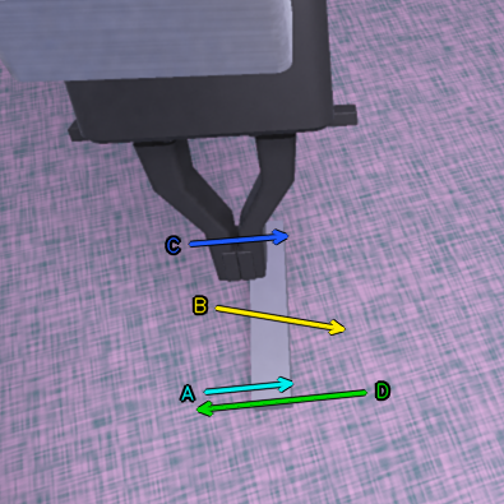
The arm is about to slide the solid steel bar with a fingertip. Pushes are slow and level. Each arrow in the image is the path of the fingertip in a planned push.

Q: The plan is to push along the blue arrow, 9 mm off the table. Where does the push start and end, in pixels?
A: From (191, 244) to (285, 236)

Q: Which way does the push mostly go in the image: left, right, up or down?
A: right

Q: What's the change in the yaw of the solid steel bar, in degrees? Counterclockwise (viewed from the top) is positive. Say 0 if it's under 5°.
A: -24
